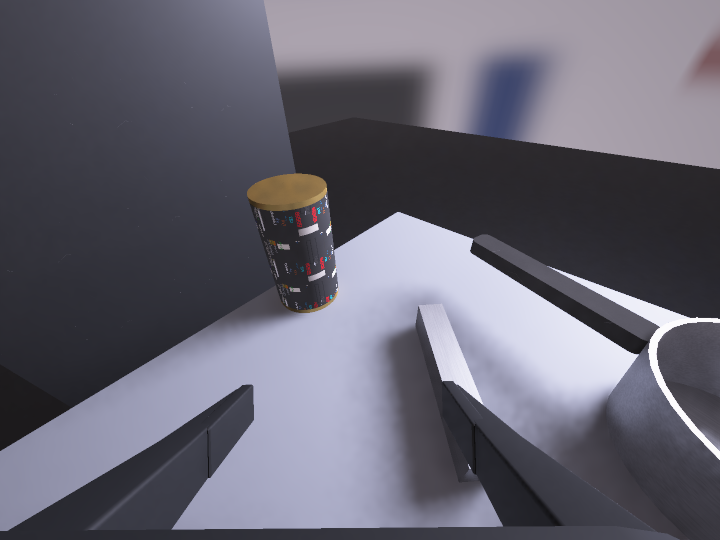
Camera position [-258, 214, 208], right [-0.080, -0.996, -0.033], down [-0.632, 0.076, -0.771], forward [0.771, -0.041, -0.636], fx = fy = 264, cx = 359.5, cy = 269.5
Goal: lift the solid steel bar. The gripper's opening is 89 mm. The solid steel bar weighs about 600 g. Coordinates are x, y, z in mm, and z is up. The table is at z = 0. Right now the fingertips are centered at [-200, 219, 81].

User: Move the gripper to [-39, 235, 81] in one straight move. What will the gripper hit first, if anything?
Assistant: The can

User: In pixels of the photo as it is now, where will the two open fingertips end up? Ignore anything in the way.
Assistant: [276, 230] and [370, 227]

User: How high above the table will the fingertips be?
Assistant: 81 mm

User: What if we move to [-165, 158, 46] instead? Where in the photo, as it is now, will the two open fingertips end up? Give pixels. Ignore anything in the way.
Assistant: [372, 364] and [505, 361]

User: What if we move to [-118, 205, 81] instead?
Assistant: [299, 284] and [424, 281]
